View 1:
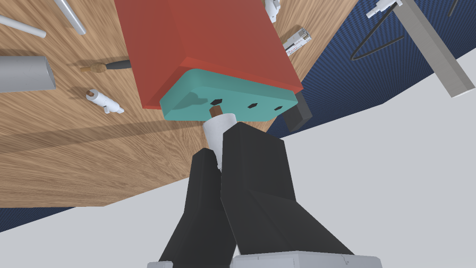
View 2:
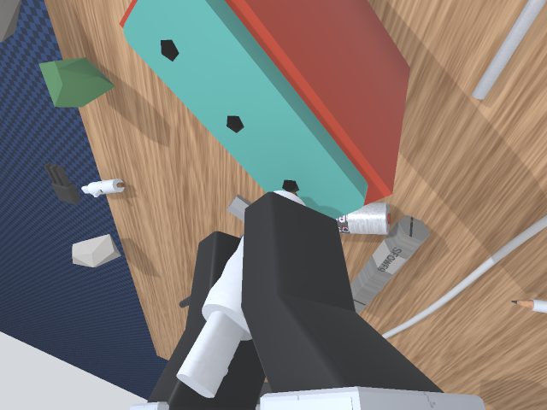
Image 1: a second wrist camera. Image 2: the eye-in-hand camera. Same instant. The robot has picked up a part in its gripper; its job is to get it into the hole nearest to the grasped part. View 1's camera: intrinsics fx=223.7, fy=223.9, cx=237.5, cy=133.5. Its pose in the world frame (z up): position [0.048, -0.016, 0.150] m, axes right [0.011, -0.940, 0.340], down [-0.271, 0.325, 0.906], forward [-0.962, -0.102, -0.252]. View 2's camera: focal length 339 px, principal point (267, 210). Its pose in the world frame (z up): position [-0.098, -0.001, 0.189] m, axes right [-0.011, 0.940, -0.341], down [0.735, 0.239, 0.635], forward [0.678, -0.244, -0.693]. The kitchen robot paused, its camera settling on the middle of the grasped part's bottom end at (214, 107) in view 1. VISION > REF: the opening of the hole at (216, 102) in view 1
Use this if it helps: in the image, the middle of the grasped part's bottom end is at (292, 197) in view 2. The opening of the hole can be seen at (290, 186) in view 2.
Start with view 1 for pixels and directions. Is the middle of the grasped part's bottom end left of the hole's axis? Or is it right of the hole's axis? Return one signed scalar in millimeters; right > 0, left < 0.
-1
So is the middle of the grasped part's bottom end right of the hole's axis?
no
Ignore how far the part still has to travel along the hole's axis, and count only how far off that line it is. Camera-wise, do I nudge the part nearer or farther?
farther
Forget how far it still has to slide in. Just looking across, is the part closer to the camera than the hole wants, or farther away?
closer
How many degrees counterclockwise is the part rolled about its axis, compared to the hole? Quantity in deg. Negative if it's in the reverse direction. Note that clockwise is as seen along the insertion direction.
+5.6
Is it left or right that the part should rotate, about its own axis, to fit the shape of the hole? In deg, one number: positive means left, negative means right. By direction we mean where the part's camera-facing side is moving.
-5.6
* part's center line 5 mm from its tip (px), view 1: (219, 119)
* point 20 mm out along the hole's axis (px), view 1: (233, 148)
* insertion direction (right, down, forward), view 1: [-0.34, -0.91, 0.25]
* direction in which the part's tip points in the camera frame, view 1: [-0.35, -0.91, 0.23]
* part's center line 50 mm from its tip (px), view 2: (211, 355)
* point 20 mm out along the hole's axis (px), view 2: (267, 232)
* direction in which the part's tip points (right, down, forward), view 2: [0.36, -0.62, 0.70]
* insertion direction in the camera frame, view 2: [0.34, -0.63, 0.69]
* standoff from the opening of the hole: 3 mm
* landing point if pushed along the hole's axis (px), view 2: (295, 191)
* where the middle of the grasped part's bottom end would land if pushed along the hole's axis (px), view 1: (212, 101)
